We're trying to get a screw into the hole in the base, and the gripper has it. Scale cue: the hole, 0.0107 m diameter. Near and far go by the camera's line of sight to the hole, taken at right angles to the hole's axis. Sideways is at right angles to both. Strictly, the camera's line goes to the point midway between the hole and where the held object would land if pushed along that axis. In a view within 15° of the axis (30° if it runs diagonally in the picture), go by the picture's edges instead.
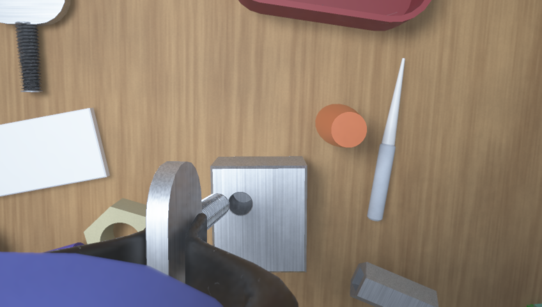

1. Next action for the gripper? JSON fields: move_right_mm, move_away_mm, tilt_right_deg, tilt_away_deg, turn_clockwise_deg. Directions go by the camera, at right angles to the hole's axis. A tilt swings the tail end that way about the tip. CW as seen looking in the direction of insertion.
{"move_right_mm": 8.7, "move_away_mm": 1.7, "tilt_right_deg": 9, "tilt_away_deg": 2, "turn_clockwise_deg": 0}
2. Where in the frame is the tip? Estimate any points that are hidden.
x=217, y=205
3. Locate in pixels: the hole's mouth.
x=240, y=204
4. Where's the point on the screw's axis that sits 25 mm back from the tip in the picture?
x=199, y=218
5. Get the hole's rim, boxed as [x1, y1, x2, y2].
[228, 192, 252, 215]
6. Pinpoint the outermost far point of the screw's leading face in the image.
x=213, y=215
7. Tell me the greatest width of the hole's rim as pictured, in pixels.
24 px
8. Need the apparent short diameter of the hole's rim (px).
23 px
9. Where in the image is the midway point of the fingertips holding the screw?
x=183, y=233
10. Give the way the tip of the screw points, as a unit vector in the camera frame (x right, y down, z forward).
[0.13, -0.06, 0.99]
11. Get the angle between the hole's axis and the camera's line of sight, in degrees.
15.8°
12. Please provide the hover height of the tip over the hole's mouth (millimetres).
18.6 mm
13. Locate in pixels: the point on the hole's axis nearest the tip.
x=236, y=216
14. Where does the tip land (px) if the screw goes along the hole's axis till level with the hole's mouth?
x=223, y=193
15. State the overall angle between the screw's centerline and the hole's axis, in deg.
8.8°
